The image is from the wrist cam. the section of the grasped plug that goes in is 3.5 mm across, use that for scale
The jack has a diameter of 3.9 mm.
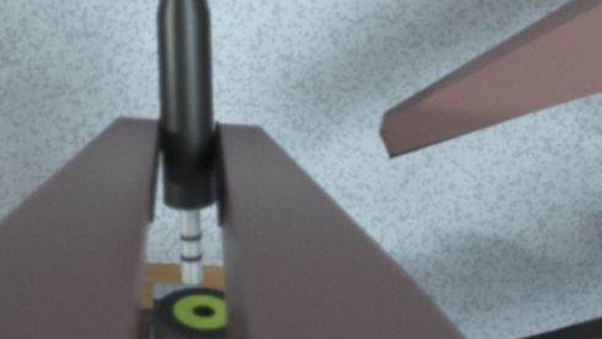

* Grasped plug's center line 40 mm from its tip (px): (184, 42)
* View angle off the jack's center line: 59.5°
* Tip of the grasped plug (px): (192, 282)
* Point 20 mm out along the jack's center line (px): (211, 195)
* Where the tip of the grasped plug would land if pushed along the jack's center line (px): (191, 299)
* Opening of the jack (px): (203, 311)
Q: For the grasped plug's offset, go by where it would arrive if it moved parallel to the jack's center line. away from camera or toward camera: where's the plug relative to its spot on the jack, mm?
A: away from camera, 3.5 mm
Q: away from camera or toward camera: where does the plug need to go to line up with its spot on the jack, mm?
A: toward camera, 3.5 mm
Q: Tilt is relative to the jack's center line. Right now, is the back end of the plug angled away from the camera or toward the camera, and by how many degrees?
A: Away from the camera, 2.8 degrees
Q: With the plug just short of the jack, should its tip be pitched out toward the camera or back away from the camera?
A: Back away from the camera
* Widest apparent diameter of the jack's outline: 24 px
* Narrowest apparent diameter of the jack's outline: 13 px
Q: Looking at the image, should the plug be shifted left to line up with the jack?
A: No
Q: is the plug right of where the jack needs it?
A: no
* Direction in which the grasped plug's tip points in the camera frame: [0.03, 0.99, 0.15]
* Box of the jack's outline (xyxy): [191, 305, 215, 318]
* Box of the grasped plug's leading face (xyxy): [184, 278, 199, 285]
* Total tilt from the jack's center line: 6.0°
